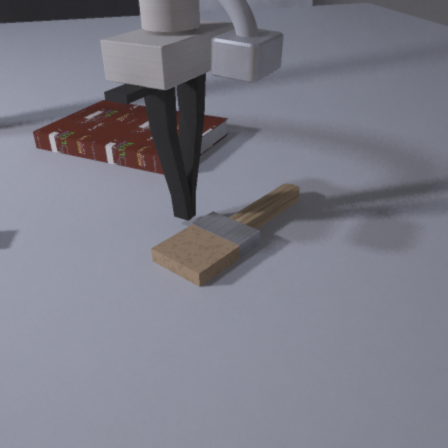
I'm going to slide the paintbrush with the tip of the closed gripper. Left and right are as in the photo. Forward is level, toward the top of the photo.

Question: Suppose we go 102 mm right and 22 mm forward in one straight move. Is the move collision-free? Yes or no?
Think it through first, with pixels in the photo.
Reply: Path of the gripper's tip: (185, 215) to (300, 201)
Height above the table: 8 mm to 8 mm
After 18 mm, a finger hits the paintbrush at (209, 213).
Answer: No
